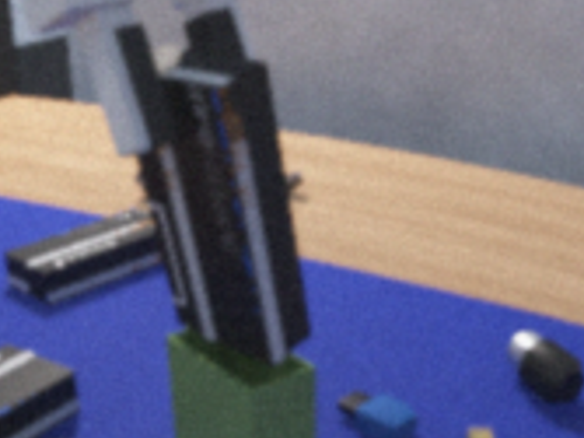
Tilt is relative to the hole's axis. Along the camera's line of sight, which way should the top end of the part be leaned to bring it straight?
Away from the camera
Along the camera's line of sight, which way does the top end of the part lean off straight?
Toward the camera
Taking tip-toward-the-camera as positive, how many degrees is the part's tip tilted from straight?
-8.8 degrees
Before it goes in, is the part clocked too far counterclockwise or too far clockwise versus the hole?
counterclockwise
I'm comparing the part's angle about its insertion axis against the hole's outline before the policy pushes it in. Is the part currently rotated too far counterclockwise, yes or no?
Yes.
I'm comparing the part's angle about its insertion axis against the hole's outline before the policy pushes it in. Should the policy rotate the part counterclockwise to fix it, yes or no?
No.
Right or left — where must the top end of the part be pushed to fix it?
It must be pushed to the right.
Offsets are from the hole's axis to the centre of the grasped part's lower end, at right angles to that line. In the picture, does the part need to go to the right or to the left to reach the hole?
It needs to go to the left.
